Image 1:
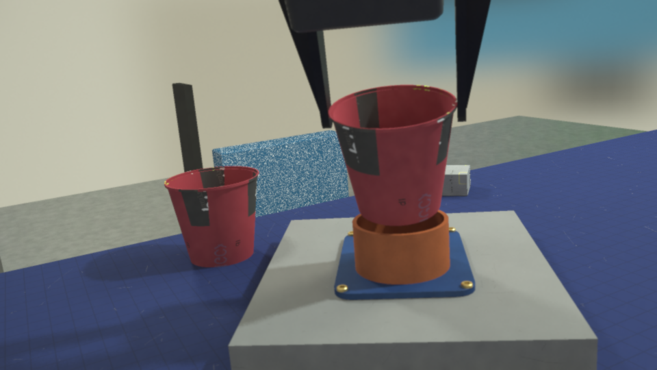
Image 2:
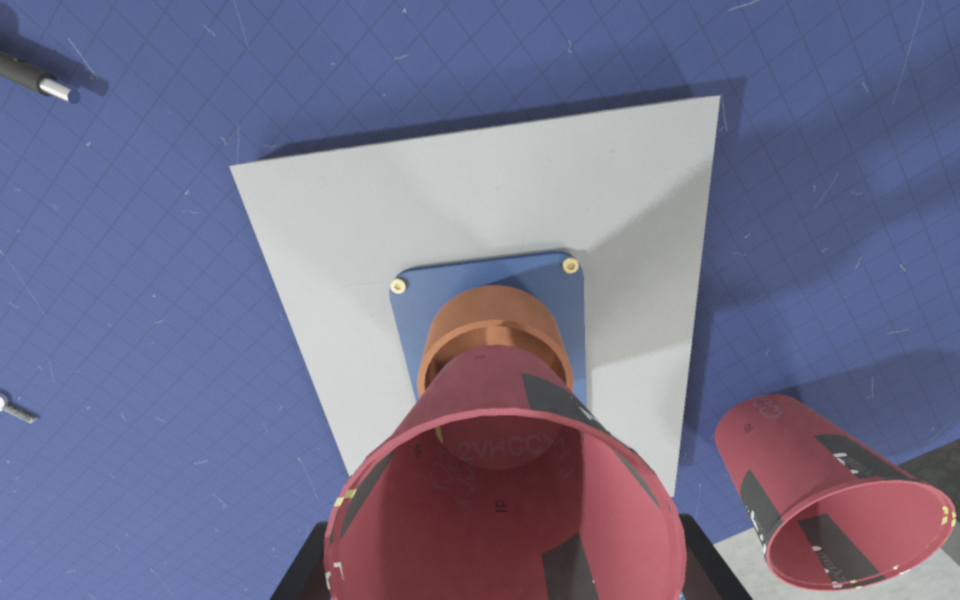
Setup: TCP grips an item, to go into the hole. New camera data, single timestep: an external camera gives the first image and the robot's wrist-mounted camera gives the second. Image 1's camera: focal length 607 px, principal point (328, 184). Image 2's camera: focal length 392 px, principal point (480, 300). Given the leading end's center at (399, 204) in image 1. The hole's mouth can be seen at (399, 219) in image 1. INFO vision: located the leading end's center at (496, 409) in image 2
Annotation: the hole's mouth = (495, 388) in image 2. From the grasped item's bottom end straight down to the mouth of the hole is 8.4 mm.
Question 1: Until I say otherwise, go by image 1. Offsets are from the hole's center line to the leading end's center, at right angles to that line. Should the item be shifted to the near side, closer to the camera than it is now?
Yes
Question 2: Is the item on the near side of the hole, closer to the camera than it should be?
No
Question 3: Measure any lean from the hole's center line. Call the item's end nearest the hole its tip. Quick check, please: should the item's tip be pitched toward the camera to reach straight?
Yes
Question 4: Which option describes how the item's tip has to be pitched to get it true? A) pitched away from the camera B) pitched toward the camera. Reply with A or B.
B
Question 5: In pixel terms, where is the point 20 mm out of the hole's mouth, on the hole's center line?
(398, 188)
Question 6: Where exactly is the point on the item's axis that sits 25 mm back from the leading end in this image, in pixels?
(396, 168)
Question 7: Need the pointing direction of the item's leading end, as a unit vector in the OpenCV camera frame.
[0.12, 0.89, 0.44]
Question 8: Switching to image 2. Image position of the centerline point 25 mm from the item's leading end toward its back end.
(498, 451)
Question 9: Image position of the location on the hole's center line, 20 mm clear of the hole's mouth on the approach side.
(496, 426)
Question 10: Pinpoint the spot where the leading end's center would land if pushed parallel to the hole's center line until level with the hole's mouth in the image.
(496, 395)
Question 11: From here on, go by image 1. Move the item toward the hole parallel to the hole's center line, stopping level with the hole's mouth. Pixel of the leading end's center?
(399, 217)
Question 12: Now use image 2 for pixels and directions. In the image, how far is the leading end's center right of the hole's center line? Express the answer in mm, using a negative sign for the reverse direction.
0.3
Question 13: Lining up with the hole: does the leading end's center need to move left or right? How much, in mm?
0.3 mm left
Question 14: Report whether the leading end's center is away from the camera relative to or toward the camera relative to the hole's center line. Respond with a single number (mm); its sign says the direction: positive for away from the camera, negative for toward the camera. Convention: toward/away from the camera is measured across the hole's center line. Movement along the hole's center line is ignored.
3.2
